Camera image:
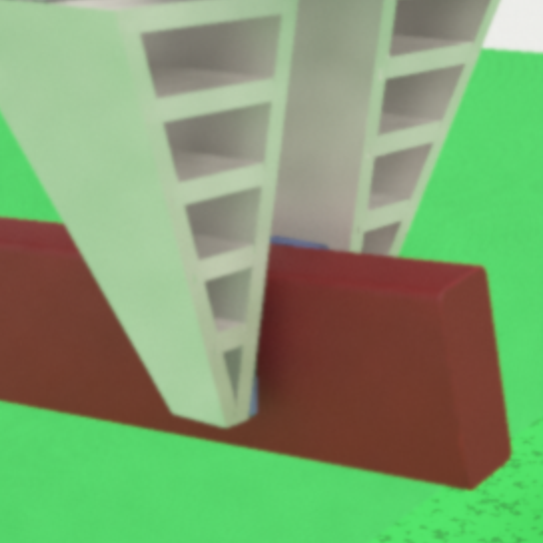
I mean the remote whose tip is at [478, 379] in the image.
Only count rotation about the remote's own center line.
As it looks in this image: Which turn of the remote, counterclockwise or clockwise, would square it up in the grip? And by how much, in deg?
Clockwise, 9°
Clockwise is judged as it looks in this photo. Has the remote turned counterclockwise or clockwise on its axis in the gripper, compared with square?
Counterclockwise
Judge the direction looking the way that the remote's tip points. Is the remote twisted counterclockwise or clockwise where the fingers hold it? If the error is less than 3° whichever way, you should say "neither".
Clockwise
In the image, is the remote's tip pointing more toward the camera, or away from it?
Toward
